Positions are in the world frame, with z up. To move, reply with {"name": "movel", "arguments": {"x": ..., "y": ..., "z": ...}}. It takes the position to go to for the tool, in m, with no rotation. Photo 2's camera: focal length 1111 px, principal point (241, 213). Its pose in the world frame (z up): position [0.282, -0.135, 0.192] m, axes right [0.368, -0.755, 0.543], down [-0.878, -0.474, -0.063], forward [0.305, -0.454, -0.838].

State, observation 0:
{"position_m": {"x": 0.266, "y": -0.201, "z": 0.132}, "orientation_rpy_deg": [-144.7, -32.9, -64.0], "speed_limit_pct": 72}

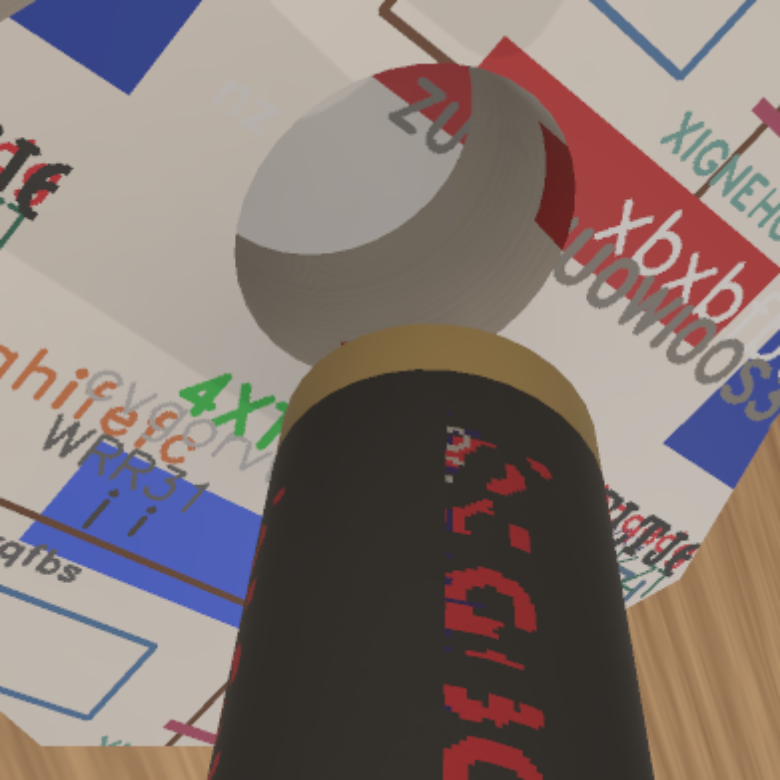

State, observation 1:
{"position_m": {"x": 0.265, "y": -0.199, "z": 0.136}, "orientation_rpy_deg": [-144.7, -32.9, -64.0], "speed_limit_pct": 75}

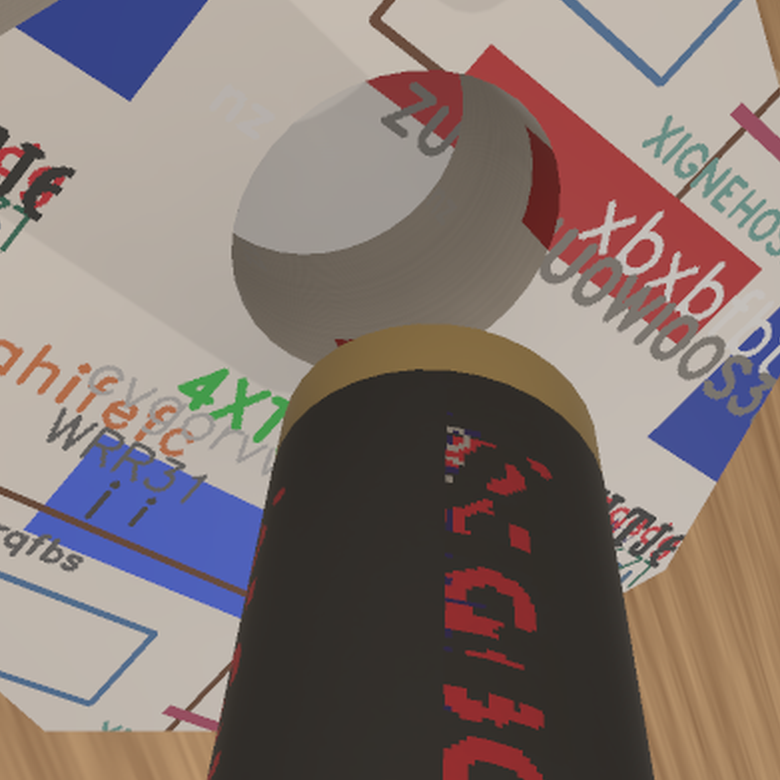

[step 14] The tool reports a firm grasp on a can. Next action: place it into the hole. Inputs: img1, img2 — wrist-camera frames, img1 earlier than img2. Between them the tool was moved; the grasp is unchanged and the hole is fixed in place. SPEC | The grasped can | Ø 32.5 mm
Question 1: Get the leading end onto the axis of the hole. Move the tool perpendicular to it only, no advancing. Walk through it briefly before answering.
Now at {"x": 0.265, "y": -0.199, "z": 0.136}
Move by {"x": 0.010, "y": 0.010, "z": 0.008}
x: 0.265 + 0.010 = 0.275
y: -0.199 + 0.010 = -0.189
z: 0.136 + 0.008 = 0.144
=> {"name": "movel", "arguments": {"x": 0.275, "y": -0.189, "z": 0.144}}

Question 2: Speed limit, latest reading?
75%

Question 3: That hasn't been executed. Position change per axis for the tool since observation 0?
{"x": -0.001, "y": 0.002, "z": 0.004}
